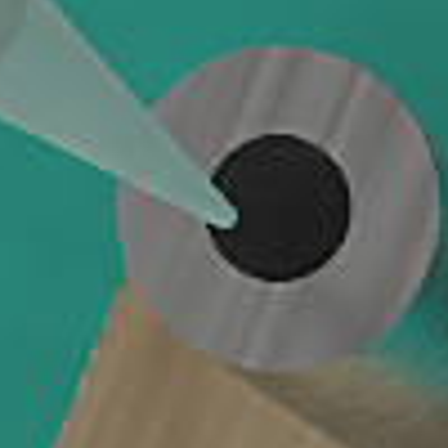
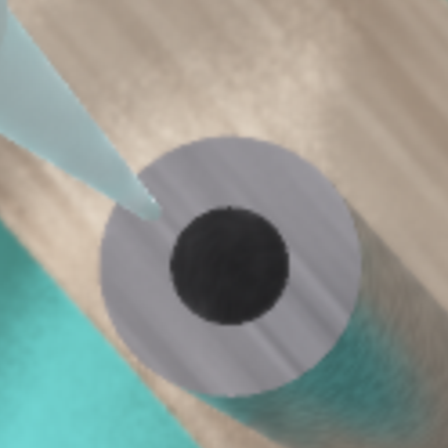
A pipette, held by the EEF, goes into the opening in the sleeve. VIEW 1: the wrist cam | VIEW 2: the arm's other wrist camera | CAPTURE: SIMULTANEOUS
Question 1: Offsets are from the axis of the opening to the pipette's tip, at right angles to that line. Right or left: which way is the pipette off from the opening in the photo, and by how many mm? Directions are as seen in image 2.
Left, 2.9 mm
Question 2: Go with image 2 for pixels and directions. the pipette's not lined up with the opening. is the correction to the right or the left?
to the right
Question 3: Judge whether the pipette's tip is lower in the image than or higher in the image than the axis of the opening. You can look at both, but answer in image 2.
higher
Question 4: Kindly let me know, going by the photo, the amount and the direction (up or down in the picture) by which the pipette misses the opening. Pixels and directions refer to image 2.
Up, 1.7 mm
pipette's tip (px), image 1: (224, 216)
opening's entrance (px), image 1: (278, 208)
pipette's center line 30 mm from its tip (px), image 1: (7, 49)
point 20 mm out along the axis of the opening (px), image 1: (169, 109)
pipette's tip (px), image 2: (151, 211)
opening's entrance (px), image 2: (229, 266)
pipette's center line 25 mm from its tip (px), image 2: (18, 93)
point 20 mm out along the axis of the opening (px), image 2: (142, 195)
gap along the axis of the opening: 9.9 mm
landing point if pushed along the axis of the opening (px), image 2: (194, 245)
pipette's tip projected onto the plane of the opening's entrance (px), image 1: (275, 259)
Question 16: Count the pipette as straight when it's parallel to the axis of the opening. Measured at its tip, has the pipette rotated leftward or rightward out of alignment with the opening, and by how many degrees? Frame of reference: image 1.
Rightward, 2°
